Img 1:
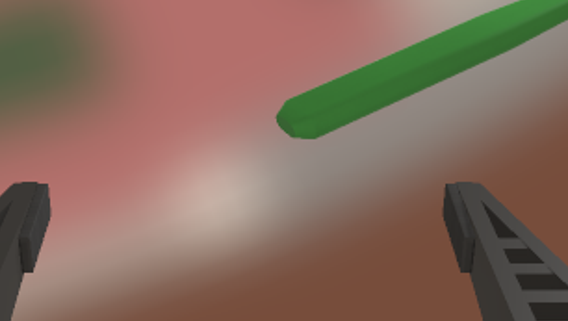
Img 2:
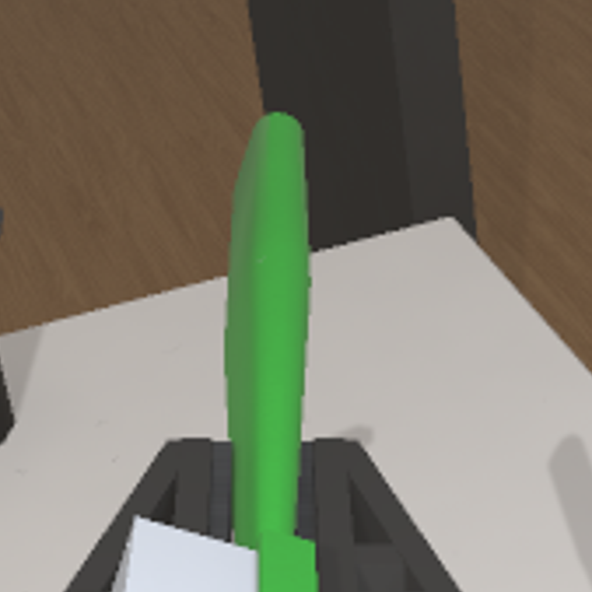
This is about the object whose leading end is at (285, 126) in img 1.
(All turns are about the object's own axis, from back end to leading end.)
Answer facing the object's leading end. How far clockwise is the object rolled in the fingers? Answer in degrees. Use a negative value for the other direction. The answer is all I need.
-18
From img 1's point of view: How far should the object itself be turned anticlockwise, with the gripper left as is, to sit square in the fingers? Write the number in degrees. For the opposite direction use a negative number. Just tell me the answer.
-18
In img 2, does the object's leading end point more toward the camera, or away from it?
away
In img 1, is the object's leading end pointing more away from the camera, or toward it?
toward
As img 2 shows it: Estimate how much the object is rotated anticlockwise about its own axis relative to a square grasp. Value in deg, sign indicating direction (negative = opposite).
-18
